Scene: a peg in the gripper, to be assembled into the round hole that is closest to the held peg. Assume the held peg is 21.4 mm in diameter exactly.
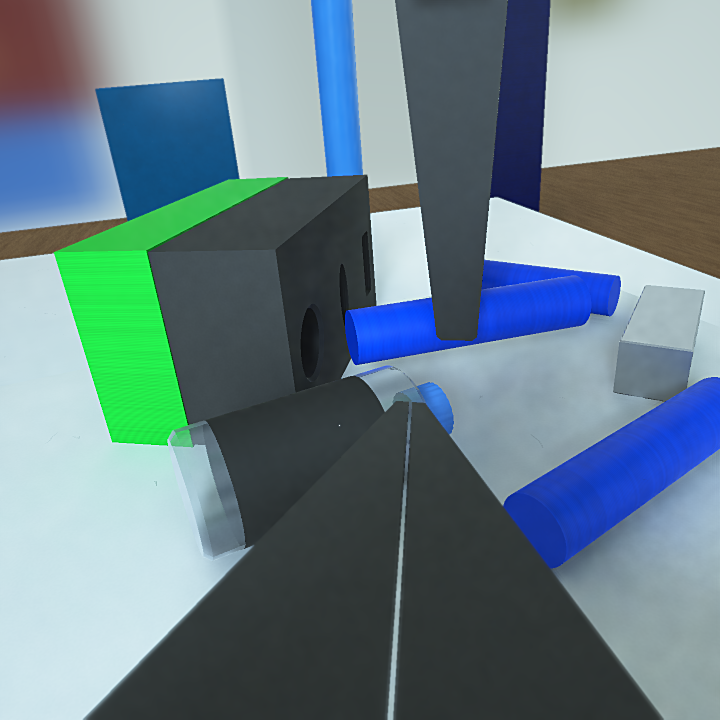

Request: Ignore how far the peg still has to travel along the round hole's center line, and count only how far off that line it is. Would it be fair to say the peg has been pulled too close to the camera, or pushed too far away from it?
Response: pushed

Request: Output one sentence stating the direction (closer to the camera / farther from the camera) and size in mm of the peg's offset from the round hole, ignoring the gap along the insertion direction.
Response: The peg is 4.6 mm farther from the camera.

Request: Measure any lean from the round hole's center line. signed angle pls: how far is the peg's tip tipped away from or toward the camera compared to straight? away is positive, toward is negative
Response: -25°

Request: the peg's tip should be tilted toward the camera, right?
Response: no

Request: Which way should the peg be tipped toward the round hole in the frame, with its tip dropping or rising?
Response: rising

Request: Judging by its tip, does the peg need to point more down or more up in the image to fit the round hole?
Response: up
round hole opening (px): (313, 343)
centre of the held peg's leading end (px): (351, 337)
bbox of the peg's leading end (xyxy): [344, 310, 358, 365]
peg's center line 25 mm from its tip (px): (413, 327)
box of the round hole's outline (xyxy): [302, 307, 323, 377]
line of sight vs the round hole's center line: 73°
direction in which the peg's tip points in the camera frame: [-0.97, 0.17, -0.20]
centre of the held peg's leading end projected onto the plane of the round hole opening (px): (316, 337)
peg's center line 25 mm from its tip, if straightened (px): (416, 338)
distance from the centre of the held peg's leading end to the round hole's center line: 5.1 mm
